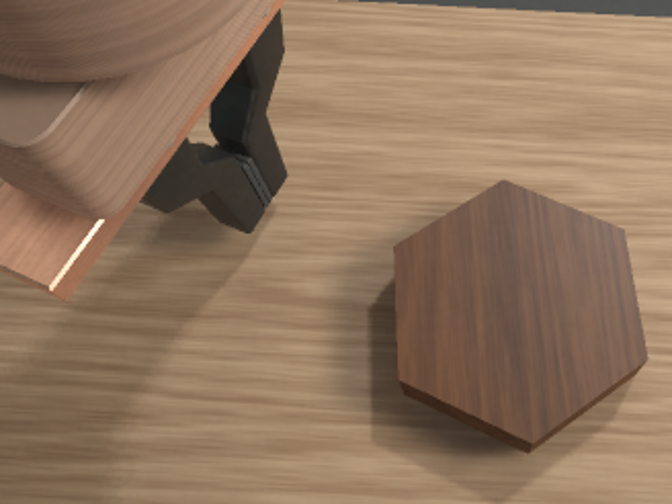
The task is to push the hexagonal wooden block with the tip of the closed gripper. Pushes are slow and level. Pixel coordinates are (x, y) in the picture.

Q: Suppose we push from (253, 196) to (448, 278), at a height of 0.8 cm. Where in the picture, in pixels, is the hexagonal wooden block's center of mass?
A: (515, 311)

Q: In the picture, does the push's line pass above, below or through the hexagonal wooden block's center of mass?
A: Through it

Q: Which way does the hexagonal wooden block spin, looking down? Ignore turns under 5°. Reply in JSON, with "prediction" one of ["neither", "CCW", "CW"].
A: {"prediction": "neither"}
